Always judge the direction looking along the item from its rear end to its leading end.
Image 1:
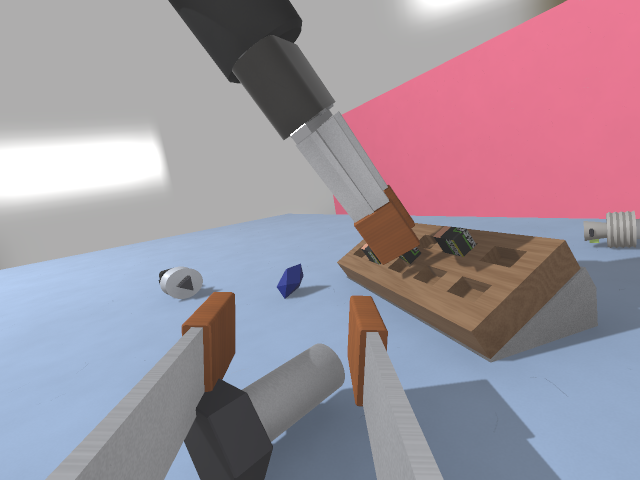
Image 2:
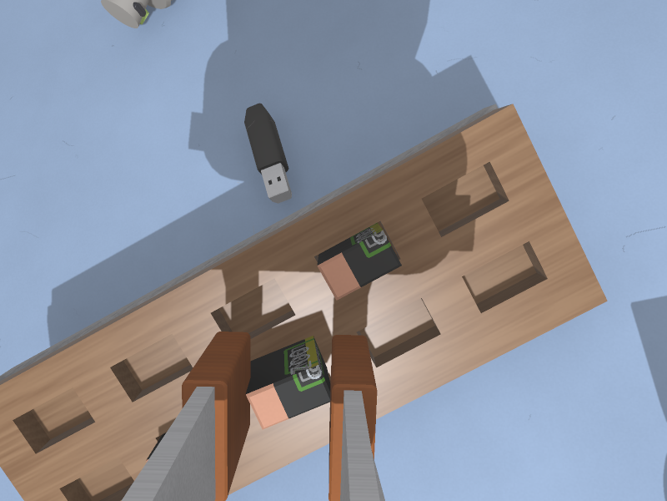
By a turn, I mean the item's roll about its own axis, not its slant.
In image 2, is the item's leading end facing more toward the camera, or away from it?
away
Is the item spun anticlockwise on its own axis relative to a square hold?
yes
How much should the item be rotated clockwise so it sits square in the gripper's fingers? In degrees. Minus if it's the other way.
23
